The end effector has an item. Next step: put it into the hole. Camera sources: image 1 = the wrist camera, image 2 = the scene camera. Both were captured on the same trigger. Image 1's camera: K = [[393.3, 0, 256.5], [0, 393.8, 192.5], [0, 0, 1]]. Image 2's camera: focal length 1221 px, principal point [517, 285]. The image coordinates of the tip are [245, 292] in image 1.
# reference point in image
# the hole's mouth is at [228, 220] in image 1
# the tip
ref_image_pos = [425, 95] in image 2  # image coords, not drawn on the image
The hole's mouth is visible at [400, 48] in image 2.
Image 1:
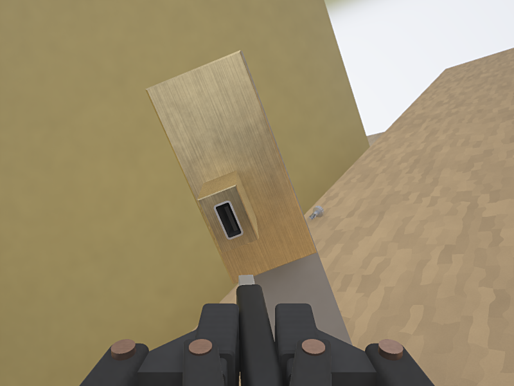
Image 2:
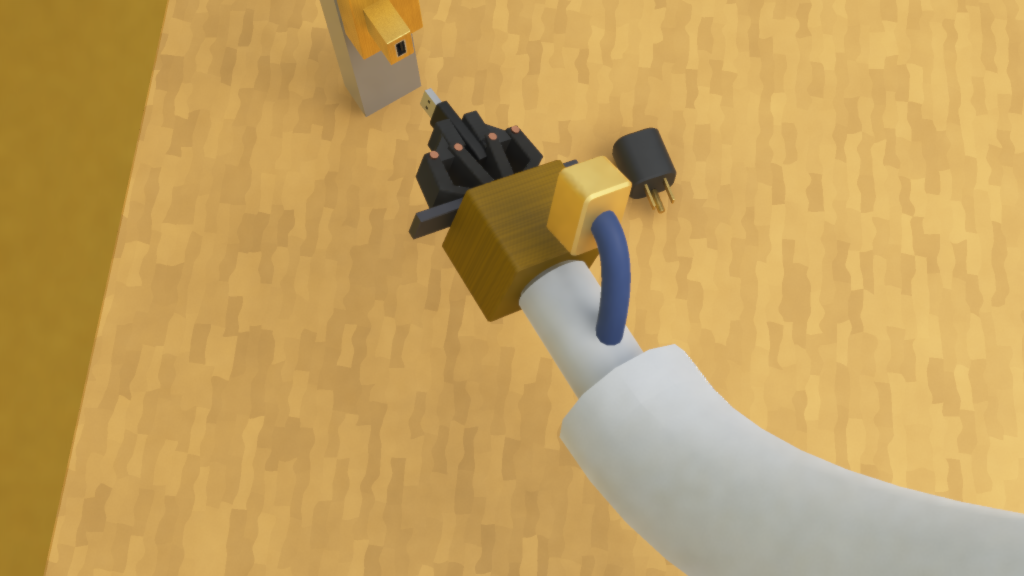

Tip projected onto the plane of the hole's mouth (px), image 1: [244, 260]

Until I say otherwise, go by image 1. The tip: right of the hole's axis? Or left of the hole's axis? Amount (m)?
0.006 m right

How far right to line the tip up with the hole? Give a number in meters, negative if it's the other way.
-0.006

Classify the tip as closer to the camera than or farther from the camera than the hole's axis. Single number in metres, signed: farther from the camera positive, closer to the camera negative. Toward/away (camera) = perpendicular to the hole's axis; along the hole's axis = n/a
0.016
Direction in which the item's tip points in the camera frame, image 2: [-0.59, -0.77, 0.27]

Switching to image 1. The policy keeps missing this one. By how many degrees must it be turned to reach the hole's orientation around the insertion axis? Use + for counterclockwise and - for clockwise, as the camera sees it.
21°
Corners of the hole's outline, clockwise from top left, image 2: [395, 44], [403, 40], [406, 52], [398, 56]

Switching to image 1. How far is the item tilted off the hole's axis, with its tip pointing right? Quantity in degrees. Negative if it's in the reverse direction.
-3

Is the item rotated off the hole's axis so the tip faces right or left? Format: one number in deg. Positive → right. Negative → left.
-3
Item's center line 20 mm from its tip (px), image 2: [446, 122]

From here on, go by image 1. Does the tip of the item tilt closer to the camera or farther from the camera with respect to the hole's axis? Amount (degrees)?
0°
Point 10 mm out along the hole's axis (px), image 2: [410, 62]
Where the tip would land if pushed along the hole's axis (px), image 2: [403, 64]
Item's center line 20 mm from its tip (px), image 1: [251, 330]

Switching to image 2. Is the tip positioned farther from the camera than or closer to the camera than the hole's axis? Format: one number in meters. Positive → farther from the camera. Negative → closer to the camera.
0.016

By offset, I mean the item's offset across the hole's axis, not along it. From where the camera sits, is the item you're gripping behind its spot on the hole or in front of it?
Behind
